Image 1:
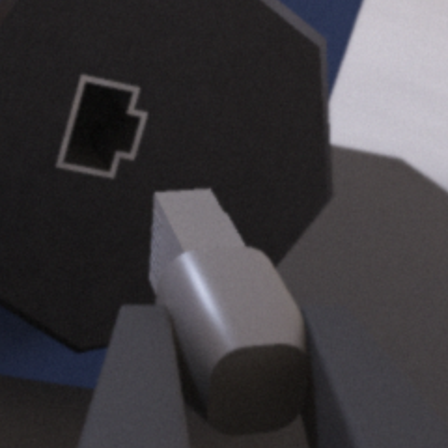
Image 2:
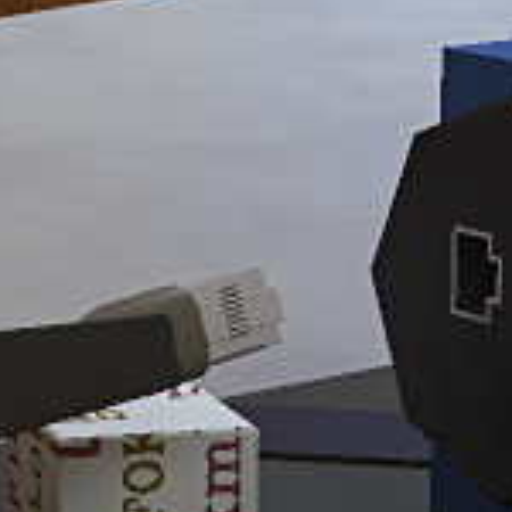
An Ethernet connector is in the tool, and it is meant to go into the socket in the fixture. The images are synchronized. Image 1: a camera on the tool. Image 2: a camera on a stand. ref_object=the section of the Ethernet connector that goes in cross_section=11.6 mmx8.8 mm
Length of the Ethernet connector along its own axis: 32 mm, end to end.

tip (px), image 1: (178, 233)
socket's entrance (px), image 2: (471, 274)
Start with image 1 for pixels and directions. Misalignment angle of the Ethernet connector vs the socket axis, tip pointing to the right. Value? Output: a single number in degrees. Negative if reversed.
1
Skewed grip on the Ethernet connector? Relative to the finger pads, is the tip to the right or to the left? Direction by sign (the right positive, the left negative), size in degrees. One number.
-11
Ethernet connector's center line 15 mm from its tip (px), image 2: (180, 332)
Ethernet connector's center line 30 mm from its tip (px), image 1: (252, 378)
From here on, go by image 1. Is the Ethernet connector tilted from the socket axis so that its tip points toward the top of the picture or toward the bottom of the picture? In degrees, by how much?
up, 8 degrees
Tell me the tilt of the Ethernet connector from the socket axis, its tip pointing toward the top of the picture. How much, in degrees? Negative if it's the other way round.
8
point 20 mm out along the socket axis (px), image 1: (131, 172)
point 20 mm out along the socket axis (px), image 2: (373, 289)
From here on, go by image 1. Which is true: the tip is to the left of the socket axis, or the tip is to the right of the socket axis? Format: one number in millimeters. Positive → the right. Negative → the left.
0.1
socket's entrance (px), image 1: (97, 127)
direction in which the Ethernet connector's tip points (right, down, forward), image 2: [0.77, -0.22, 0.60]
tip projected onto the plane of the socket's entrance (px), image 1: (98, 126)
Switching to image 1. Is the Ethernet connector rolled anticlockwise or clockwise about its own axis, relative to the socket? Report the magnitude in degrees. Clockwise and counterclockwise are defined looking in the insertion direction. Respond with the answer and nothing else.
anticlockwise, 16 degrees
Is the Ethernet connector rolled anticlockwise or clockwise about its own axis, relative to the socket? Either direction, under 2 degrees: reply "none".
anticlockwise
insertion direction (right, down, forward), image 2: [0.78, -0.08, 0.62]
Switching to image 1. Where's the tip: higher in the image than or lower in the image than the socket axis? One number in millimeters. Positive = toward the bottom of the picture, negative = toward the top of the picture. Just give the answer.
-0.1
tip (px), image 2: (258, 305)
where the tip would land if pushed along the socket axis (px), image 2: (472, 273)
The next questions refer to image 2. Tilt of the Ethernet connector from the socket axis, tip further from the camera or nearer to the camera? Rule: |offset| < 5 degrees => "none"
none
